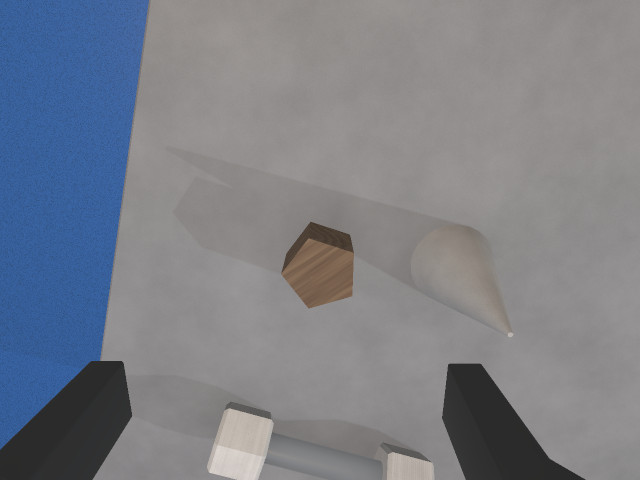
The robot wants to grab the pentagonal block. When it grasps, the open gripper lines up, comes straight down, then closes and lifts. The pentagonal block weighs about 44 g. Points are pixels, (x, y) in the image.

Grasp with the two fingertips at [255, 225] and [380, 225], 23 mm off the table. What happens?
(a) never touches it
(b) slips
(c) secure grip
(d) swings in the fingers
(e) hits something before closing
b
